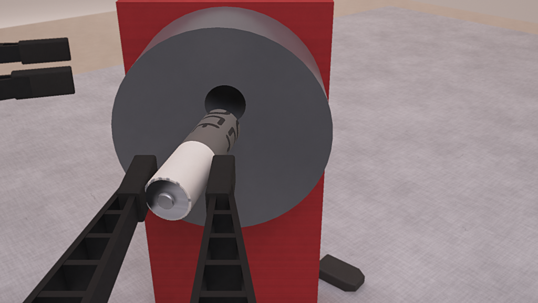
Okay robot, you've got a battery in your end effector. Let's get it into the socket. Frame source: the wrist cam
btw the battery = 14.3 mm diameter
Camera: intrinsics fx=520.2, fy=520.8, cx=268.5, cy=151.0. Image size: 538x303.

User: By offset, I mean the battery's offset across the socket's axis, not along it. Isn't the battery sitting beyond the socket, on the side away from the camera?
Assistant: No
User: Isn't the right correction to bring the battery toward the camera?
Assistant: No
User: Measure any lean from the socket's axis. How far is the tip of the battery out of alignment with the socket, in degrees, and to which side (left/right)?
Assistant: 13 degrees, right
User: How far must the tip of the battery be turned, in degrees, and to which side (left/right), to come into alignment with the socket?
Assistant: 13 degrees, left
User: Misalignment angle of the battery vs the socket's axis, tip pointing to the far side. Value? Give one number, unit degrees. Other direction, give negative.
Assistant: -3
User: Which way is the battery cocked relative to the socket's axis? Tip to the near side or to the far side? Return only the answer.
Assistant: near side
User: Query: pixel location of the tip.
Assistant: (221, 127)
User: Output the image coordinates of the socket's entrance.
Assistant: (225, 104)
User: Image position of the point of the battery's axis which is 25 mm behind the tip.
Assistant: (197, 158)
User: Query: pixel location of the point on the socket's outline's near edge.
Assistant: (228, 85)
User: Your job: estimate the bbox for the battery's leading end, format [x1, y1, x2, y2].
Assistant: [203, 108, 240, 144]
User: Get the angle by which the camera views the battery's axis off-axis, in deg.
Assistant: 31
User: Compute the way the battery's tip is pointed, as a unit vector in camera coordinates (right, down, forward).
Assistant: [0.23, -0.45, 0.86]
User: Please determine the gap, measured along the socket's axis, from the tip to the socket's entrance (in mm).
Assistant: 23.3
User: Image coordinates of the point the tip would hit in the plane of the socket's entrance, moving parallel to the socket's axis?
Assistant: (226, 102)
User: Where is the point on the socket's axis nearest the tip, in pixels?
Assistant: (220, 128)
